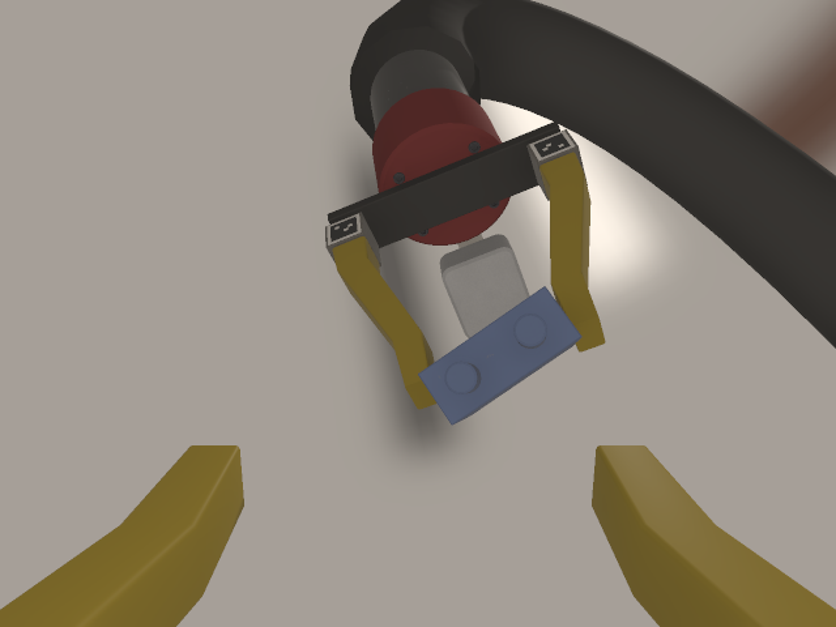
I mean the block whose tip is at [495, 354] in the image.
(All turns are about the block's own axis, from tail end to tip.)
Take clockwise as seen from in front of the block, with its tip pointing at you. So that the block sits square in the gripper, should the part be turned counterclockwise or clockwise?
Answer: clockwise
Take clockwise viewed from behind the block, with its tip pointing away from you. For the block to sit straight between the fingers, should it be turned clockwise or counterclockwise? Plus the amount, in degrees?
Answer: counterclockwise, 15°
